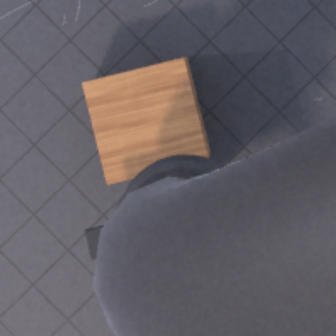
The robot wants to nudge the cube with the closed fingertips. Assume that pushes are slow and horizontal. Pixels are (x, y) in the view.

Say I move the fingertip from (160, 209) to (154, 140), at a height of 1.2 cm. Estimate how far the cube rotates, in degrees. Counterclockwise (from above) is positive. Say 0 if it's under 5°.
0
